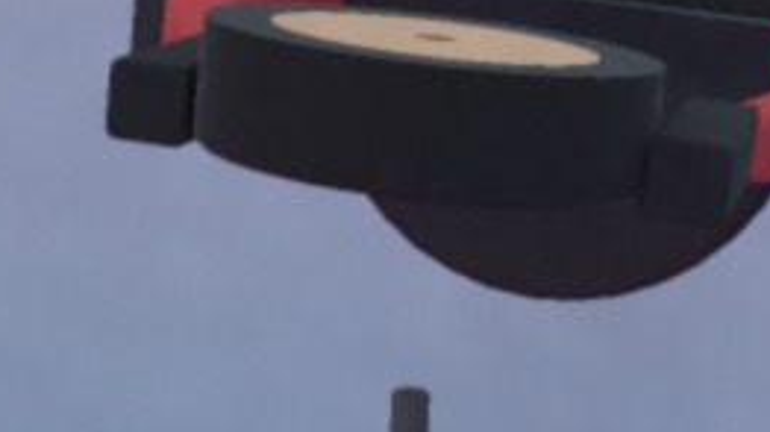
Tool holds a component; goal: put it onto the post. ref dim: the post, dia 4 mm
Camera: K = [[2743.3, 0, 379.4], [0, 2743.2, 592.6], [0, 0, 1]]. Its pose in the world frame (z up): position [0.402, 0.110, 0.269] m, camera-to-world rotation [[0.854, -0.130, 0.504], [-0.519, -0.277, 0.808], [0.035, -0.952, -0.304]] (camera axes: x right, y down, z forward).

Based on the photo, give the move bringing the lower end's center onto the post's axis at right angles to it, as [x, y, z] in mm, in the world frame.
[-0.1, 0.0, 0.0]

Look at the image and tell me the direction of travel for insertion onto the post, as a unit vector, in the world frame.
[0.00, 0.00, -1.00]

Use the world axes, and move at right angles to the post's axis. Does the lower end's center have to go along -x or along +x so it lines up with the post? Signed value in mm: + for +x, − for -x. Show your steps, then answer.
Move right ≈ -0.1 mm, along [0.84, -0.54, 0.00]
Move to the far side ≈ 0.0 mm, along [0.54, 0.84, 0.00]
x: -0.1 × 0.84 + 0.0 × 0.54 = -0.1 mm
Final answer: -0.1

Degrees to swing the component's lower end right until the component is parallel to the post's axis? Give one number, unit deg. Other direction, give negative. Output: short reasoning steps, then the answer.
Lower end at (420,165)
10 mm back along its center line: (432,64)
If it were straight, that would be at (424,63)
The difference has a component of 8.1 px right
At about 10.21 px/mm, that's 8.1 / 10.21 = 0.8 mm
Its tail end leans asin(0.8 / 10) = 5° that way, so its lower end points left
Final answer: 5

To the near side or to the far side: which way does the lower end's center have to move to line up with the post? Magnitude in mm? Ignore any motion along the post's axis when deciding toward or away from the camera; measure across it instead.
0.0 mm

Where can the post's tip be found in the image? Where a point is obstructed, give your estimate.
(410,390)

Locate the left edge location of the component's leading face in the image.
(193,138)

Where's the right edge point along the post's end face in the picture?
(430,391)

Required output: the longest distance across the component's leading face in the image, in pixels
456

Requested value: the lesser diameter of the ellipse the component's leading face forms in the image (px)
70

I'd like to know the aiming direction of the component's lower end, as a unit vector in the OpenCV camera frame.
[-0.11, 0.95, 0.30]

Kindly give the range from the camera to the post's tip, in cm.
28.0 cm

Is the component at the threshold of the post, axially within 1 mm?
no

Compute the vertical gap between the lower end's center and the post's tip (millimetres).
22.9

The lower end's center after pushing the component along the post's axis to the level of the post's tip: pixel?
(411,390)
